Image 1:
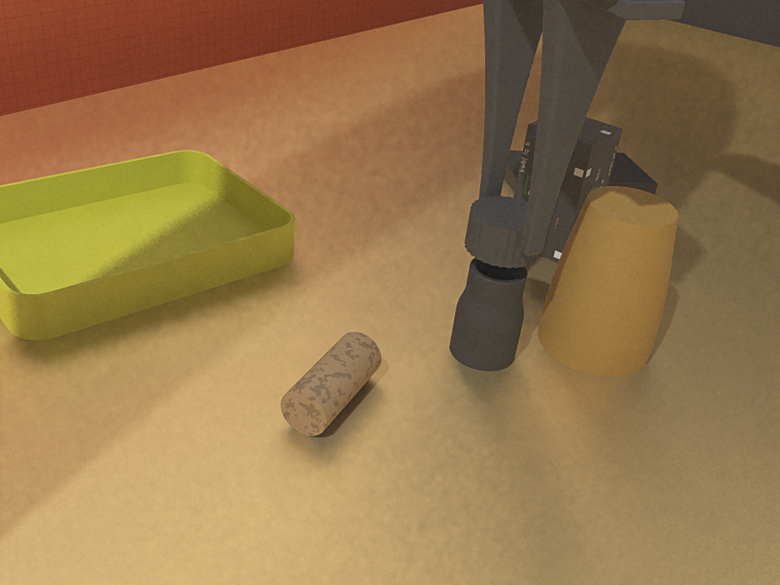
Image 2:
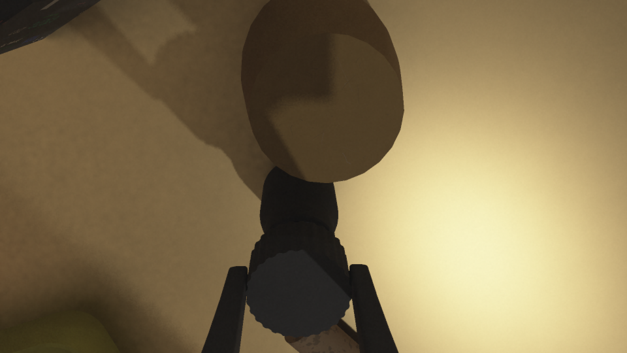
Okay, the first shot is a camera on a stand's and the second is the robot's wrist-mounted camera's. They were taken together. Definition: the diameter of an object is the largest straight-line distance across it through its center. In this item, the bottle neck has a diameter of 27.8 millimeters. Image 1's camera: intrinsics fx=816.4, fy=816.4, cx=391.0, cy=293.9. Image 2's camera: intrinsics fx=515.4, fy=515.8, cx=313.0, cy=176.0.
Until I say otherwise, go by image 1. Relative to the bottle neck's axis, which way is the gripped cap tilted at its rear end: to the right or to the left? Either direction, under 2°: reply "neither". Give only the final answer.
neither
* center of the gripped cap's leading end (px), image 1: (501, 248)
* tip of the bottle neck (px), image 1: (499, 267)
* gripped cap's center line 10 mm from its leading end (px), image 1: (505, 230)
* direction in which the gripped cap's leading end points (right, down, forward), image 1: [-0.11, 0.84, 0.53]
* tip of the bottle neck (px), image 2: (299, 247)
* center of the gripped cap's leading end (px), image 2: (298, 263)
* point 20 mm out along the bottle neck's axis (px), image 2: (300, 278)
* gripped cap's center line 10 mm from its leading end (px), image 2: (298, 279)
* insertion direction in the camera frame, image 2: [-0.03, -0.40, 0.91]
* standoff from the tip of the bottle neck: 10.2 mm
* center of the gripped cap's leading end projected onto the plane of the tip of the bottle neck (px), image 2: (298, 248)
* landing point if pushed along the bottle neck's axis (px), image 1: (497, 267)

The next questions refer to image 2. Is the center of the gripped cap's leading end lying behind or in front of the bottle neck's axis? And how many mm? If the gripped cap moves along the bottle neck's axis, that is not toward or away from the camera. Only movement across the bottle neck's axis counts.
0.5 mm behind
